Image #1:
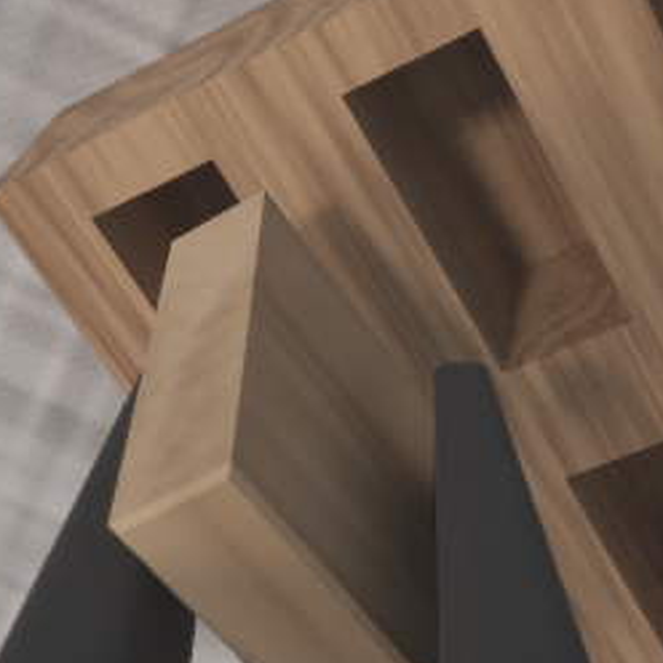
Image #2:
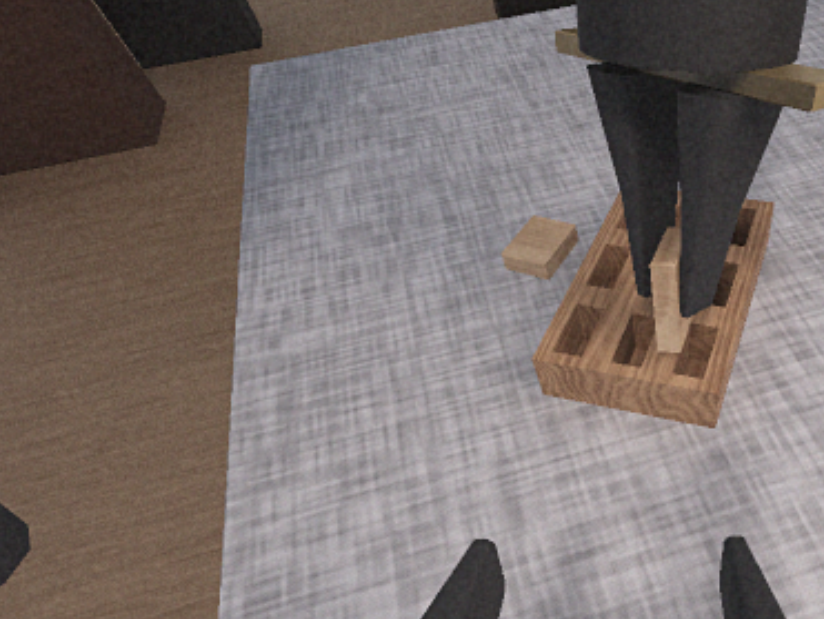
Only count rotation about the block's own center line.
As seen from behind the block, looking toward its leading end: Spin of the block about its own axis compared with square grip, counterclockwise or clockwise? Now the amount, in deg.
31 degrees counterclockwise
